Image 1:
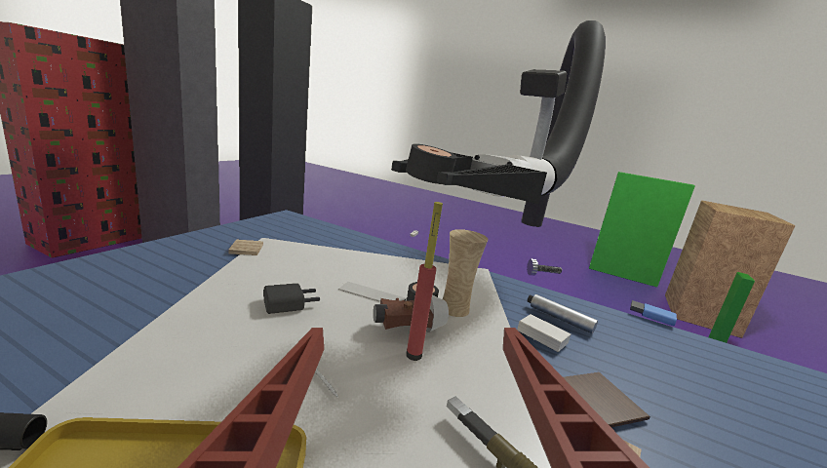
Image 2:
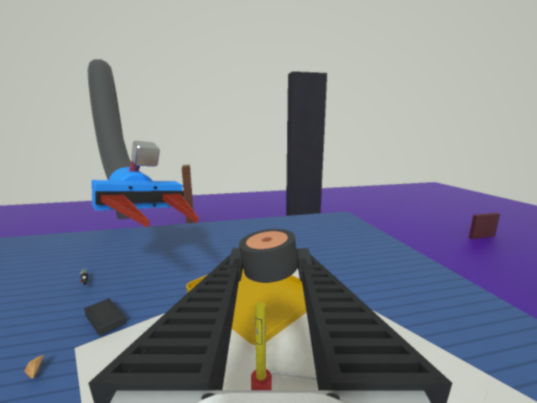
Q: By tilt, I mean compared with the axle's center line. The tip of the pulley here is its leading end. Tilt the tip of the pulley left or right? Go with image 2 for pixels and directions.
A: Left
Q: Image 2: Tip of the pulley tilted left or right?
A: Right
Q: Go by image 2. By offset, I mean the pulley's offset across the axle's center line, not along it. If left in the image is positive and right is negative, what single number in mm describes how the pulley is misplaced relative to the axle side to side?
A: -7 mm
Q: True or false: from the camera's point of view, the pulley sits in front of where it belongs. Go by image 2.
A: False
